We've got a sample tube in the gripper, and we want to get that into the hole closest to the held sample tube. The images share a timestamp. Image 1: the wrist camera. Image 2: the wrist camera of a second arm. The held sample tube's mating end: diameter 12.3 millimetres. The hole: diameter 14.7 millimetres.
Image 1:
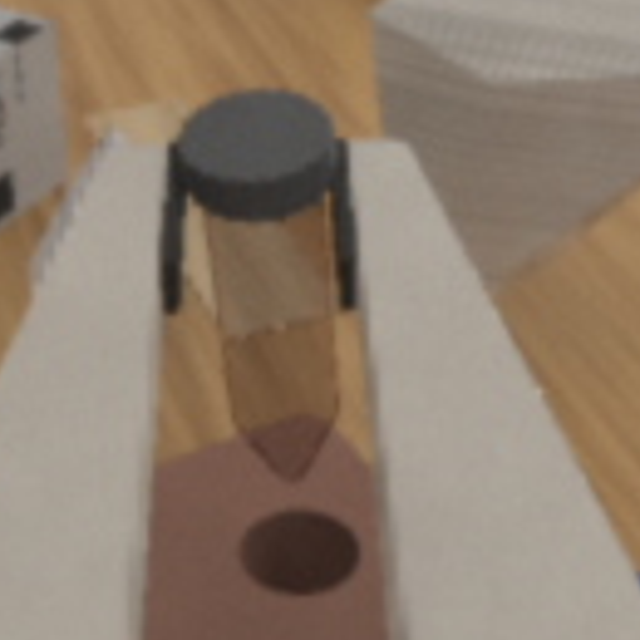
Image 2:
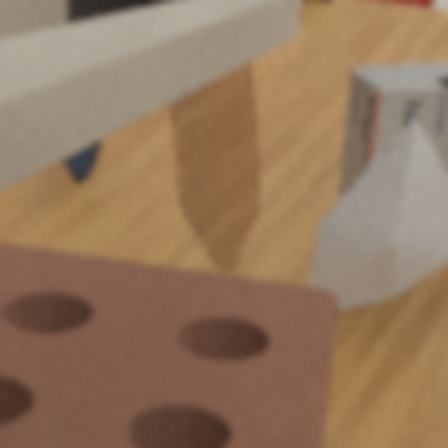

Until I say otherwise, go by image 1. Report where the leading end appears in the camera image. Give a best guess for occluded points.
(291, 474)
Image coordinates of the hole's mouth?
(299, 551)
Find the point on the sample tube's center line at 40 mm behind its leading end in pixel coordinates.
(263, 206)
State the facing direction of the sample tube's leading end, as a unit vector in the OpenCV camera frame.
[0.09, 0.75, 0.66]
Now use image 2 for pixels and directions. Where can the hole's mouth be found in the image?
(223, 338)
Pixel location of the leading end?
(226, 268)
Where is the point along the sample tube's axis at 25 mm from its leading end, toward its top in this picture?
(213, 114)
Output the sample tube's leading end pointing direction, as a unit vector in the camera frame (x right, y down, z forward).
[0.08, 0.83, 0.54]
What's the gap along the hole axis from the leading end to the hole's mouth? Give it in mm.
11.7 mm
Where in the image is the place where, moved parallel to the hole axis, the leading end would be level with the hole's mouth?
(222, 334)
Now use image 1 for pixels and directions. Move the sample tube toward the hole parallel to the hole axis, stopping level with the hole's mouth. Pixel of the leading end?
(292, 546)
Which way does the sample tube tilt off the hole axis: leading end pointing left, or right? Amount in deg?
Right, 4 degrees
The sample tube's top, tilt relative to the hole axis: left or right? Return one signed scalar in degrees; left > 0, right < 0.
4
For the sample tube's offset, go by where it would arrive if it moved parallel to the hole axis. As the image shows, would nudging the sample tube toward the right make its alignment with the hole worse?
No
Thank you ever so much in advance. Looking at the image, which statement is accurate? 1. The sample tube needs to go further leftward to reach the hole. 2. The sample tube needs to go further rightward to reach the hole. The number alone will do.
2
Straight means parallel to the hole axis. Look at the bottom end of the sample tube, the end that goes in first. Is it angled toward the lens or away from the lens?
away
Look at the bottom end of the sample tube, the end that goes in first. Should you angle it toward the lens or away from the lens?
toward
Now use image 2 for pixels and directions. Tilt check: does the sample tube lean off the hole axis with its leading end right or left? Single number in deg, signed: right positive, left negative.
7
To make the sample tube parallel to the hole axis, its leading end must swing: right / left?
Left
